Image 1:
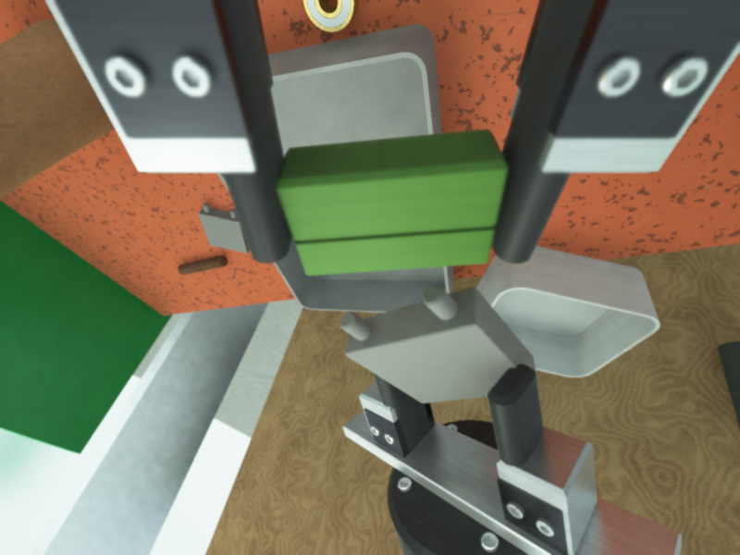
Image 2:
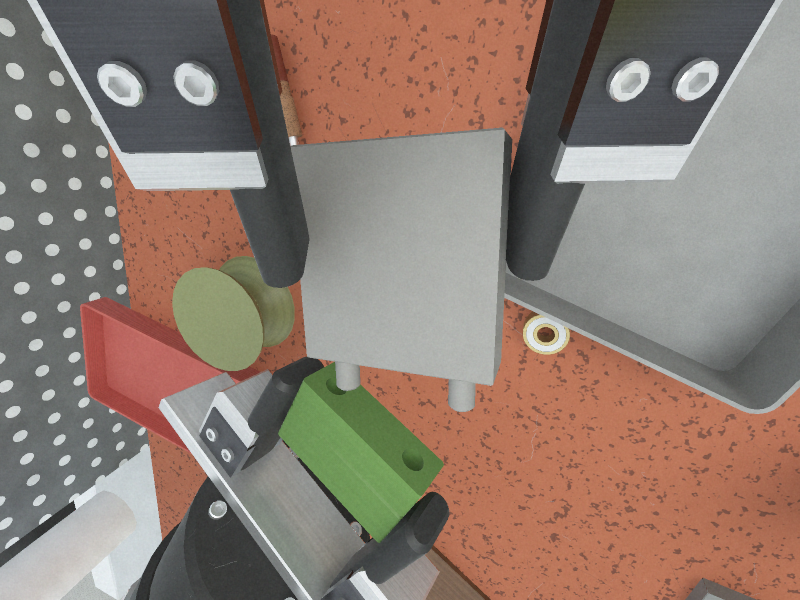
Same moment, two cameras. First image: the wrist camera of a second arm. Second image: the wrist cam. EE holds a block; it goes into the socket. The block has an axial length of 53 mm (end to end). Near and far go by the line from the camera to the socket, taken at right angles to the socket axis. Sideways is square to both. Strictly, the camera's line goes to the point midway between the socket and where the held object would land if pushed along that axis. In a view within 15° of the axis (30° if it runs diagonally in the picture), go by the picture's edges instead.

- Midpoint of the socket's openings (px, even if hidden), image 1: x=394, y=248
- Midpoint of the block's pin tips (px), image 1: x=385, y=307
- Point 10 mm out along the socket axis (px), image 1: x=395, y=277
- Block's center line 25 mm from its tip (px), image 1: x=433, y=348
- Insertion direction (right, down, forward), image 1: [-0.10, -0.66, -0.74]
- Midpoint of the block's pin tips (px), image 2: x=401, y=395
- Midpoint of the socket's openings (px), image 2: x=373, y=421
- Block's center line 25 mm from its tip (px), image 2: x=399, y=287
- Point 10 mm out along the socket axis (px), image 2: x=389, y=396
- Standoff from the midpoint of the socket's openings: 16 mm
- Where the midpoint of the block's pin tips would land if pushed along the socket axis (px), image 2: x=372, y=439
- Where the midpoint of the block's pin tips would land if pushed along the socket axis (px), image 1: x=380, y=263

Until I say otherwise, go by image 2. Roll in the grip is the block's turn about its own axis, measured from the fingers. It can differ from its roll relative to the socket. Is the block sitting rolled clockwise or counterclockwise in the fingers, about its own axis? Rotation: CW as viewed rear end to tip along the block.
Clockwise

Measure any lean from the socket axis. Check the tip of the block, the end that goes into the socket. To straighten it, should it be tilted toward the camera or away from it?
Away from it

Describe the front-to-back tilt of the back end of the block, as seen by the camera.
Leaning away from the camera

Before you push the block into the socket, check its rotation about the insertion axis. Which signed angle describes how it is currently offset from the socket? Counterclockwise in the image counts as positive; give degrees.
+8.8°

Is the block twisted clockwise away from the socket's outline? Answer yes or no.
No

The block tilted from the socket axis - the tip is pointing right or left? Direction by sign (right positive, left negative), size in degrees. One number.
31.1

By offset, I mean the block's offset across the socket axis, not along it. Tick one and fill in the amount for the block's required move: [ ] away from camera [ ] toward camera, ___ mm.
Away from camera, 5 mm
